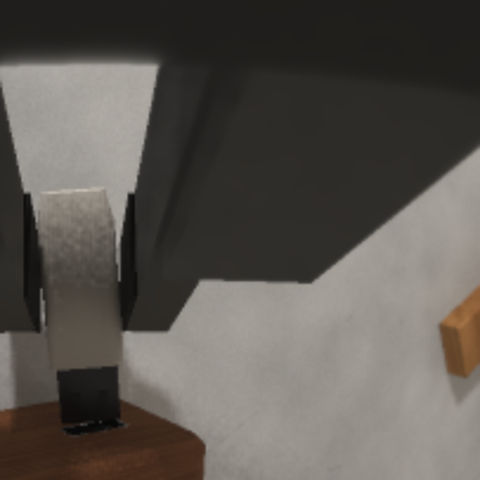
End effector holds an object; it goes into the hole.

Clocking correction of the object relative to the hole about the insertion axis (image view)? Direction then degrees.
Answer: CCW 29.9 deg
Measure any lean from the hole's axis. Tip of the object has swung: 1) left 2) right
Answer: 2
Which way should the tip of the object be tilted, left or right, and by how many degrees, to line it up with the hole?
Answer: Left, 4.0 degrees
